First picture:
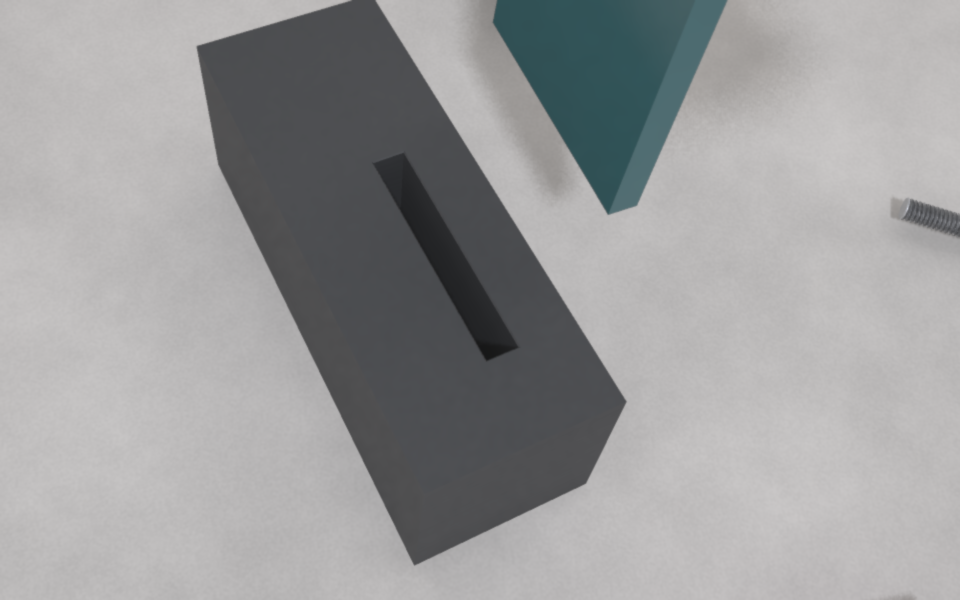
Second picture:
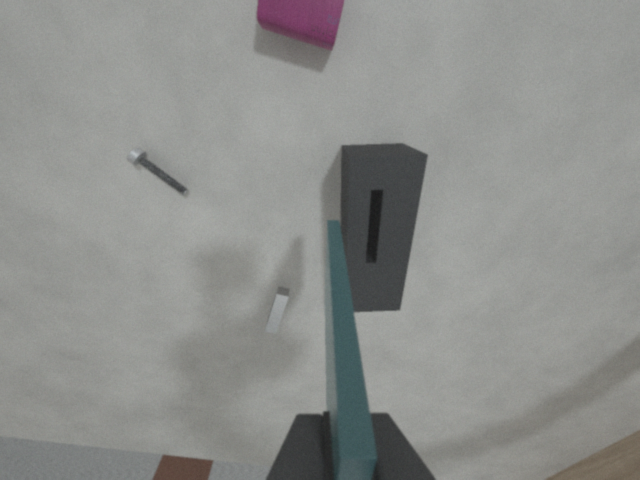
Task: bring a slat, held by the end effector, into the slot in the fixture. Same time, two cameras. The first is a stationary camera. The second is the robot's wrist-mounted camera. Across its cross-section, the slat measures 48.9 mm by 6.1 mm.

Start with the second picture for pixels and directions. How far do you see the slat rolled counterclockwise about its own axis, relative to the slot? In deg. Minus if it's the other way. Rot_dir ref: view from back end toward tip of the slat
-3
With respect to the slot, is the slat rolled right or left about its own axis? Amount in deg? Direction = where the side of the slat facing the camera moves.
right, 3°
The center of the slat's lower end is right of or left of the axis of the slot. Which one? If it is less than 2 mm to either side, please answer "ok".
left
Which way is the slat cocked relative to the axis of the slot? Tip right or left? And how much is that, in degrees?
right, 1°
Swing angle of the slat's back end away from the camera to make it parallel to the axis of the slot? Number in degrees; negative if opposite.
1
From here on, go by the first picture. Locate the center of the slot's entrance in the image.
(442, 250)
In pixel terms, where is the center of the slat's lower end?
(561, 110)
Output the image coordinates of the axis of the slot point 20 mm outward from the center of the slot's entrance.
(450, 189)
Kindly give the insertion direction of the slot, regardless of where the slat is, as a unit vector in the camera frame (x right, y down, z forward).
[-0.09, 0.51, 0.86]
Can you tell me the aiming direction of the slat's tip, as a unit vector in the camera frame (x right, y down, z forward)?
[-0.13, 0.51, 0.85]
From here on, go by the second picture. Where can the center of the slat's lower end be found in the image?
(331, 261)
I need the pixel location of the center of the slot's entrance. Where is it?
(373, 229)
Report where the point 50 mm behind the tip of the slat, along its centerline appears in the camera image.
(336, 335)
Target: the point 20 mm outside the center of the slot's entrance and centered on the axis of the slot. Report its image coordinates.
(382, 246)
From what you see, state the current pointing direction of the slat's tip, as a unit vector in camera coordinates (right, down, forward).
[0.00, -0.47, 0.88]
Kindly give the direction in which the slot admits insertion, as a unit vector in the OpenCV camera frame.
[-0.03, -0.49, 0.87]
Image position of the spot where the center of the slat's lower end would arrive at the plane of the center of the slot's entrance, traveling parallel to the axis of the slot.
(328, 242)
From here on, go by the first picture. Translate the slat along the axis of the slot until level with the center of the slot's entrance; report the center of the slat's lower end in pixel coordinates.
(545, 176)
